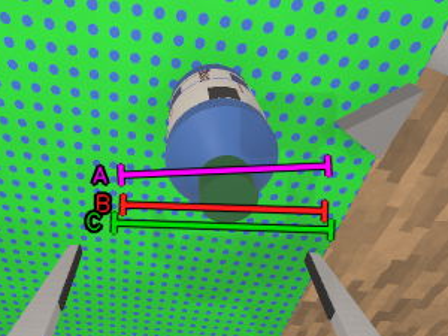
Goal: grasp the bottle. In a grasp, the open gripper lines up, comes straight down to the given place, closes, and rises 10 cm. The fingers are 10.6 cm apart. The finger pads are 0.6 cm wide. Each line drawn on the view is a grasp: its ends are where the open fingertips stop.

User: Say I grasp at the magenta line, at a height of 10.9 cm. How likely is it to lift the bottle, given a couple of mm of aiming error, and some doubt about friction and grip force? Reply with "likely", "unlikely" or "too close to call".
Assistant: likely
